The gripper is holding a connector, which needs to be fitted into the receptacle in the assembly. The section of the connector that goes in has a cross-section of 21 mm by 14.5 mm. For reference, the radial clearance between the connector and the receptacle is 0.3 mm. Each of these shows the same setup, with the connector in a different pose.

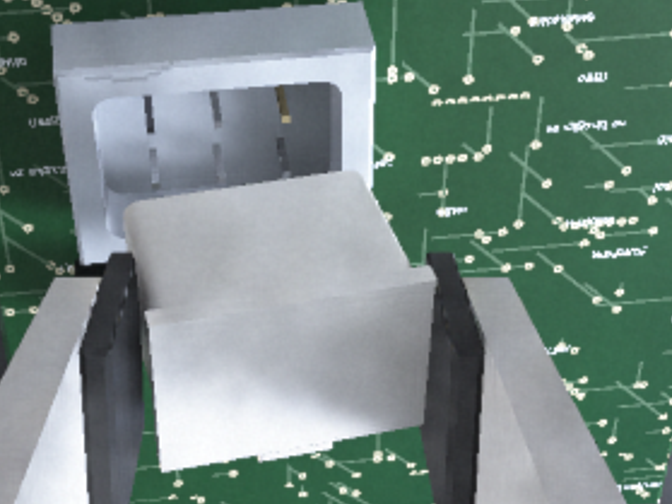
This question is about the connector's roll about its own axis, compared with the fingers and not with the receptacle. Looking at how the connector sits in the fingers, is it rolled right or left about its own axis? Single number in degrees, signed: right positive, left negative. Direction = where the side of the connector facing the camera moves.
-0.7
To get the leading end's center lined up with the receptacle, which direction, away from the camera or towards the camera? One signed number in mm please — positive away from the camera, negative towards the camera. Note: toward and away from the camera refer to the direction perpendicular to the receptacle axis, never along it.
-4.6
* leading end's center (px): [246, 253]
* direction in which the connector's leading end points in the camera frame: [-0.24, -0.62, 0.74]

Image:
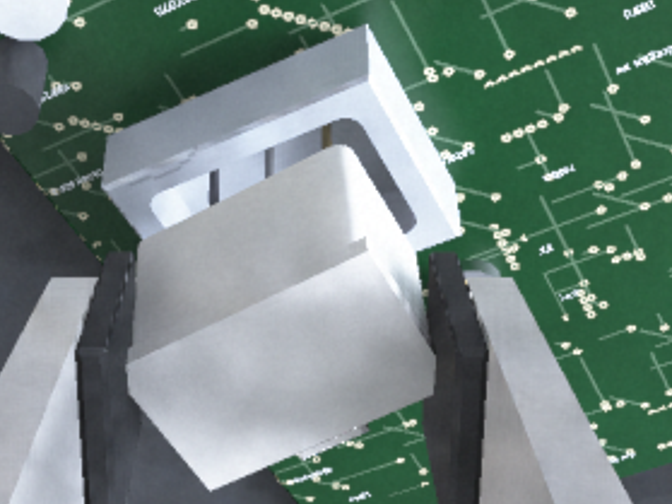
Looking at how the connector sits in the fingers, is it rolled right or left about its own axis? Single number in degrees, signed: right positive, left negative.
-29.1
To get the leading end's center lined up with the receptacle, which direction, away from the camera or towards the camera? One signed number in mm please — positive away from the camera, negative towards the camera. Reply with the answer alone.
+3.5
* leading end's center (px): [277, 252]
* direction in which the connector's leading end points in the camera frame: [-0.03, -0.63, 0.78]

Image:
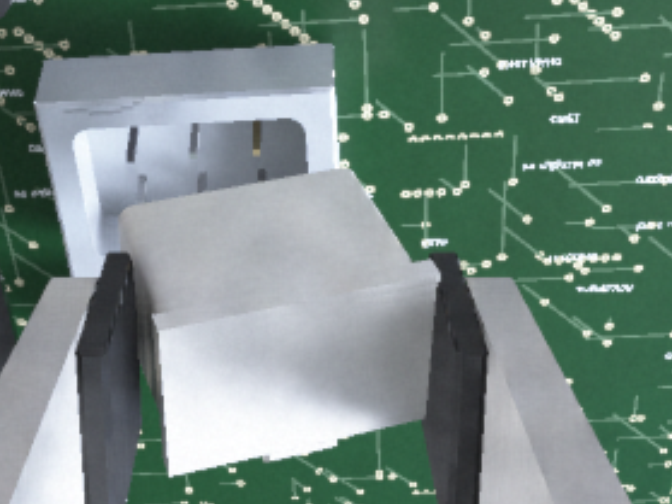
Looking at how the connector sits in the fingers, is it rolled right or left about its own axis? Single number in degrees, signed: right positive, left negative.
-0.4
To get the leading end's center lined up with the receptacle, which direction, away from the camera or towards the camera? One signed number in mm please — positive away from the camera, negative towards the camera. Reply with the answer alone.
+3.0
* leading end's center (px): [239, 254]
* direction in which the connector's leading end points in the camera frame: [-0.31, -0.61, 0.73]
